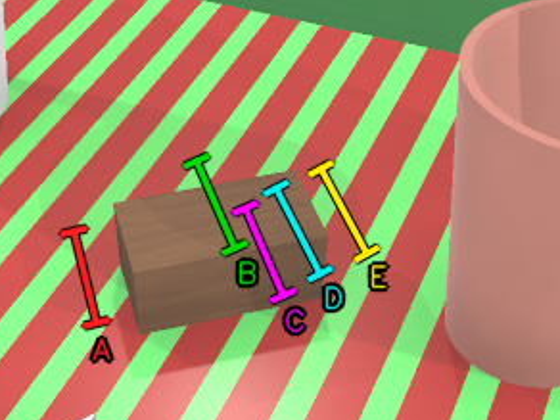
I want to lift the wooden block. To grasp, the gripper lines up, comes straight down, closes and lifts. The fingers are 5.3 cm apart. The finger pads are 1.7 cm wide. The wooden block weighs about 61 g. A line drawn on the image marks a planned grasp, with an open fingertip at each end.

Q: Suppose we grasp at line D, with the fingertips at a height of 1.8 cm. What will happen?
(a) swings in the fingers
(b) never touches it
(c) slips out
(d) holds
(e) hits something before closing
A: d
